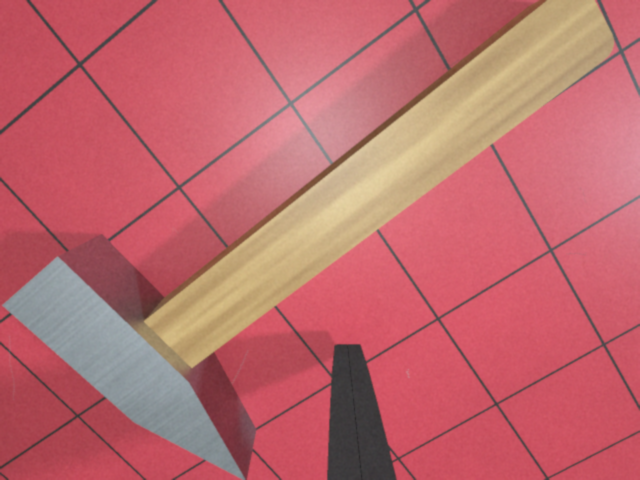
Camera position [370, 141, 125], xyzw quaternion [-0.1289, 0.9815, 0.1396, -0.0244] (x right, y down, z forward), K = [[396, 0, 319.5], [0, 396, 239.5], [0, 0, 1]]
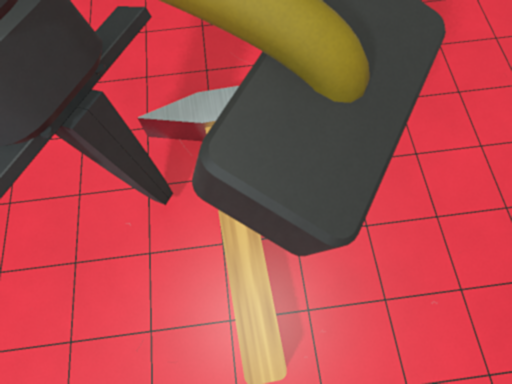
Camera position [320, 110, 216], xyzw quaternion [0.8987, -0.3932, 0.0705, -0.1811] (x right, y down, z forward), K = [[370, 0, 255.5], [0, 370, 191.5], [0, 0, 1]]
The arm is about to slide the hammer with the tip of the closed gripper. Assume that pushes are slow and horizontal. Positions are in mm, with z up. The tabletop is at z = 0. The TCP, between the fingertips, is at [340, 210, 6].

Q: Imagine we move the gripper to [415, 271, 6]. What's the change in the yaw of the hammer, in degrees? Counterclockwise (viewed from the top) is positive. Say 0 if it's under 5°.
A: -54

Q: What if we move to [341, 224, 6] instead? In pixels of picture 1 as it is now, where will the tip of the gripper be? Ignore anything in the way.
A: [333, 383]

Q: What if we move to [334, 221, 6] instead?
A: [355, 383]
